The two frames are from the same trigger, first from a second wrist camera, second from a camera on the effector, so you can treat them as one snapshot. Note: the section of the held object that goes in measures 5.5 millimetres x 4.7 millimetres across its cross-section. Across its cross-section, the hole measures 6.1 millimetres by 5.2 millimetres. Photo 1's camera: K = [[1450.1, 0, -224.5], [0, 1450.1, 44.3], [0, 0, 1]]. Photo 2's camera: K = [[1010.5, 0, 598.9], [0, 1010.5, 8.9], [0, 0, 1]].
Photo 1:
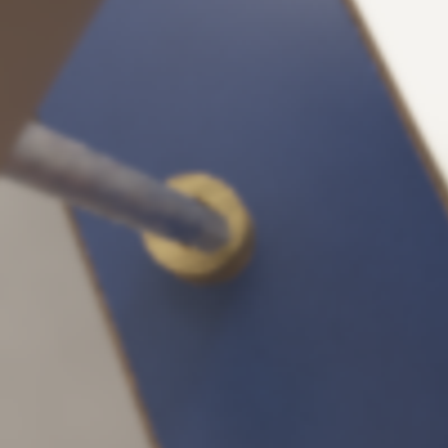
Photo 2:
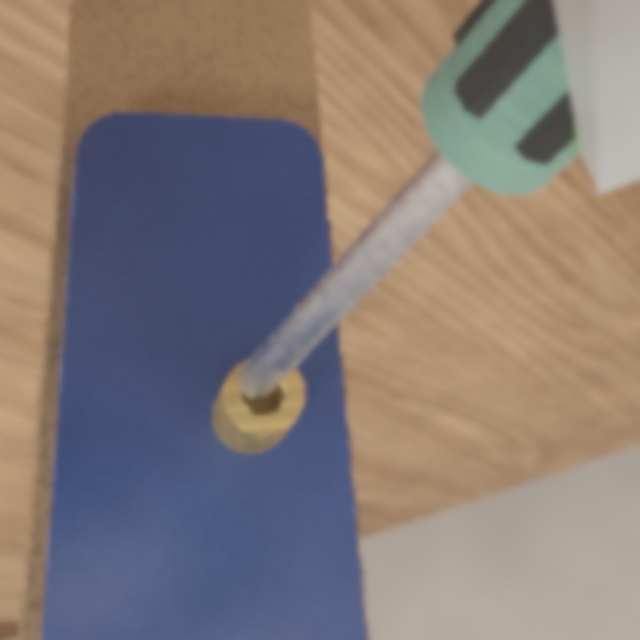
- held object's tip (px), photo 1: [209, 231]
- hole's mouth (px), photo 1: [192, 223]
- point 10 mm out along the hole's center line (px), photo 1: [174, 202]
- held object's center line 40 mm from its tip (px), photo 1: [63, 169]
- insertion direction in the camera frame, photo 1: [0.44, 0.32, 0.84]
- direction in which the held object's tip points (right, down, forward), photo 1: [0.57, 0.24, 0.79]
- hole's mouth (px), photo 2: [264, 394]
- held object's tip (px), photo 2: [254, 381]
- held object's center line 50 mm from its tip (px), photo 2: [420, 203]
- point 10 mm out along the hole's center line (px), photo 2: [281, 366]
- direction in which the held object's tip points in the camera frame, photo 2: [-0.57, 0.61, 0.55]
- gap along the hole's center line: 1 mm
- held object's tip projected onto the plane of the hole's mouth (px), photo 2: [253, 382]
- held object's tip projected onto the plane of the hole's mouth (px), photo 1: [210, 232]
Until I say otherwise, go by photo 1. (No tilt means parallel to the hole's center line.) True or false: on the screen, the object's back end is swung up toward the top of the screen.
False
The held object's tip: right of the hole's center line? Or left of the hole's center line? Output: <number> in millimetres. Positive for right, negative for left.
+2
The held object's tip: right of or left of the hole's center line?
right
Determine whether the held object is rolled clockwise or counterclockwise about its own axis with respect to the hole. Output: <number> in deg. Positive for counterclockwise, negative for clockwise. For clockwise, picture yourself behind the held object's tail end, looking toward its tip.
+13
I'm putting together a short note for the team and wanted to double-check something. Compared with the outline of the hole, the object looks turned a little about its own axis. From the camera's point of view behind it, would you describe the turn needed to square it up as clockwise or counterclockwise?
Clockwise
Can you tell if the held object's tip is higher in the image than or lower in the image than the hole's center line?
lower
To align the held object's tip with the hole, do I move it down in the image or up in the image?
up
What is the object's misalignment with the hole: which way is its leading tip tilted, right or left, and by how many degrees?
Right, 8 degrees
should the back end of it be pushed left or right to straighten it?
right
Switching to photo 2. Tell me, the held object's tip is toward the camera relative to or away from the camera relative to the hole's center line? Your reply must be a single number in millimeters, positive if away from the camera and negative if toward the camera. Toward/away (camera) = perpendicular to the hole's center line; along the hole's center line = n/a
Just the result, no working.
+1
